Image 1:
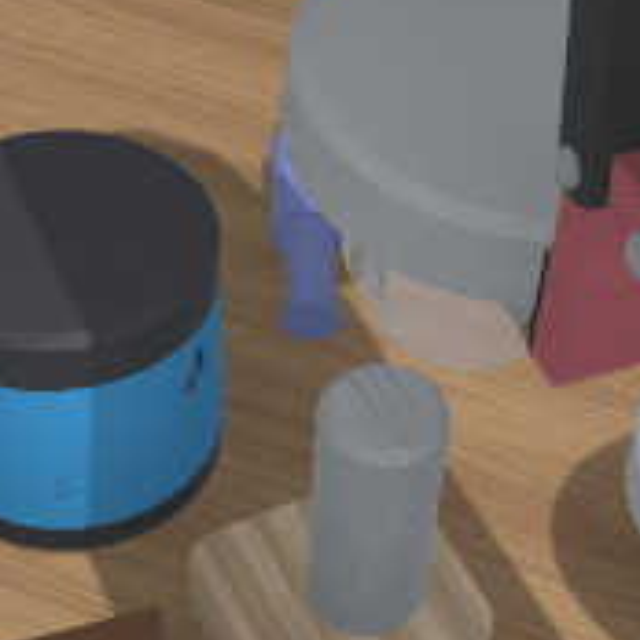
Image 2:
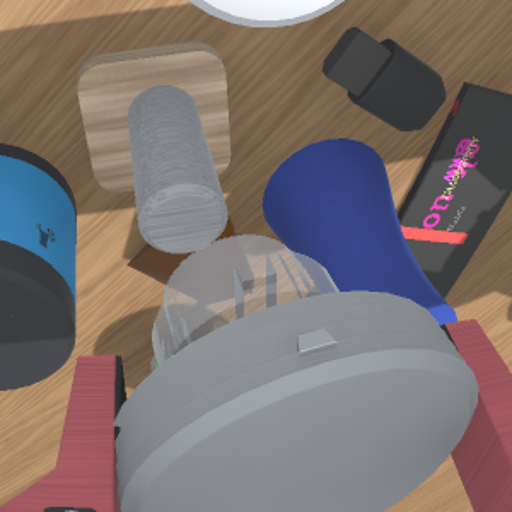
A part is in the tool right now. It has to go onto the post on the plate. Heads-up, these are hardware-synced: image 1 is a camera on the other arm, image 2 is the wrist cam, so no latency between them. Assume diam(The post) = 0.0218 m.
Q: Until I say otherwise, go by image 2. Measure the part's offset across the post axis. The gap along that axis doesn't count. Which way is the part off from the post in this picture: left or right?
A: right
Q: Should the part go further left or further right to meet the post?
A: left
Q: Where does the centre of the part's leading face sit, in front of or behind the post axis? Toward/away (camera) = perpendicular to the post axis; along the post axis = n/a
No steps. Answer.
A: in front
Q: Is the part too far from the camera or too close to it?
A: Too close to the camera, by 5.4 mm.
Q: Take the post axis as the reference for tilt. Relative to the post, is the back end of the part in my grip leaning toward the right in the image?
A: Yes
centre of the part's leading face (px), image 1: (456, 297)
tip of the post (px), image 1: (385, 406)
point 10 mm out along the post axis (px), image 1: (389, 365)
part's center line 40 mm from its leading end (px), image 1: (511, 98)
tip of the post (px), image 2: (184, 225)
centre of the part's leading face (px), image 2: (232, 289)
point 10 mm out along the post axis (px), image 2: (190, 253)
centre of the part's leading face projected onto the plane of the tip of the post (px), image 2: (209, 201)
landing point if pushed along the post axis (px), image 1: (437, 422)
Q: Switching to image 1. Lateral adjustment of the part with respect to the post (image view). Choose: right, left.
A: Left
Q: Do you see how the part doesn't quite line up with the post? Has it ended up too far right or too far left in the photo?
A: It's ended up too far right.
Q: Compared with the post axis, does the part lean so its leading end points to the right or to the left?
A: left
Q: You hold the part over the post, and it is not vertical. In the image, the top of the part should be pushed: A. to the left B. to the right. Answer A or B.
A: A
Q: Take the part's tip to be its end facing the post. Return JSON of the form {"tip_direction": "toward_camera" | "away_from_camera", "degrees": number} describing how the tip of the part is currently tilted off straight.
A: {"tip_direction": "away_from_camera", "degrees": 3}
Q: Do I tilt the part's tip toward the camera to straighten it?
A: Yes.
